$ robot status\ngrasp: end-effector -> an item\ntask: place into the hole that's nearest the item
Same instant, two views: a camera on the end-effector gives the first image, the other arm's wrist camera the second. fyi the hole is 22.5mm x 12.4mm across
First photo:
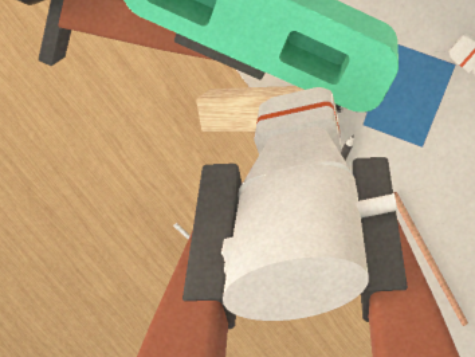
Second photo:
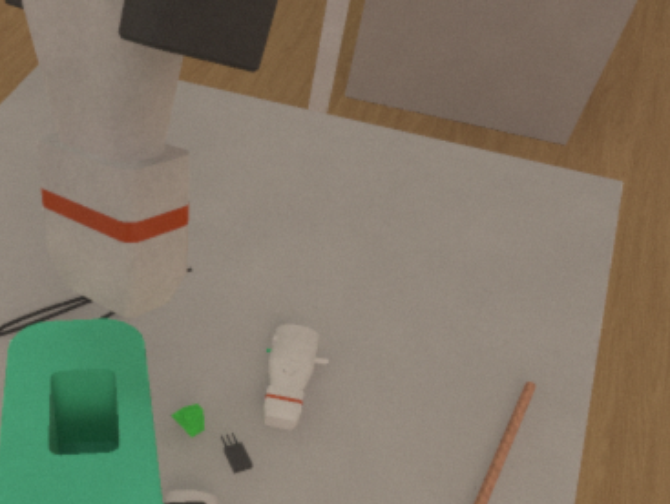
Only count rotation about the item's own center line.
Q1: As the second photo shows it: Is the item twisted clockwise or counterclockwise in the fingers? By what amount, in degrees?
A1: counterclockwise, 12°
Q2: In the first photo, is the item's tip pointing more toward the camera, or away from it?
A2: away
